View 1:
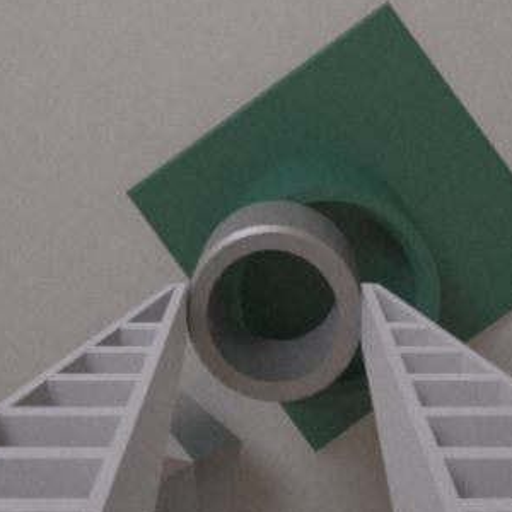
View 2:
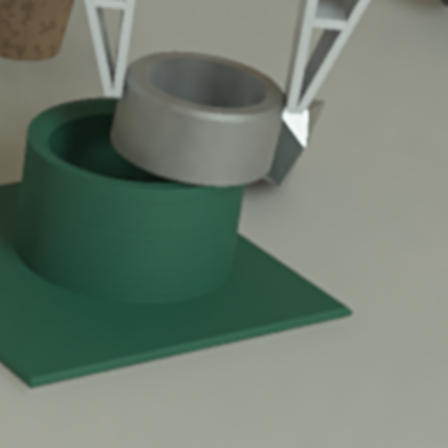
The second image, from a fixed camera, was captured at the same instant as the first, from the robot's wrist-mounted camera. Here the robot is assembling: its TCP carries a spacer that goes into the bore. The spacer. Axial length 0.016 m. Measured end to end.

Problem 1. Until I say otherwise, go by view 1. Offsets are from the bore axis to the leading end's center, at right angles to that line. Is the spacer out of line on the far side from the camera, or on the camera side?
On the camera side, 5.4 mm.

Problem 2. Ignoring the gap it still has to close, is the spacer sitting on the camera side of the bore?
Yes

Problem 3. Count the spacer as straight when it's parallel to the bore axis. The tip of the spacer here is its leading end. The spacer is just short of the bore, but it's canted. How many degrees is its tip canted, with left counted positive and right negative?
-4°

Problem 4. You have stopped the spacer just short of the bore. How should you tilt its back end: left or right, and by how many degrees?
Right, 4°

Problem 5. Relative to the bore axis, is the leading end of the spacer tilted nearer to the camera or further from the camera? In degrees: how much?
0°
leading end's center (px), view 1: (278, 280)
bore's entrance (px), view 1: (329, 298)
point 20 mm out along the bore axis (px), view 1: (337, 347)
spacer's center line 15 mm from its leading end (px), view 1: (272, 314)
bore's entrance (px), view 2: (138, 141)
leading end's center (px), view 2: (190, 149)
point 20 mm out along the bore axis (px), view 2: (150, 55)
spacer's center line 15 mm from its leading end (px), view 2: (205, 85)
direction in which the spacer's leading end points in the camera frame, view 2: [-0.09, 0.86, 0.51]
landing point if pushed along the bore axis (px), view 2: (189, 155)
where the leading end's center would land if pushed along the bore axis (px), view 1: (278, 278)

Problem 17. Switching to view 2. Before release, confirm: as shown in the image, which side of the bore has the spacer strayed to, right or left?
Right
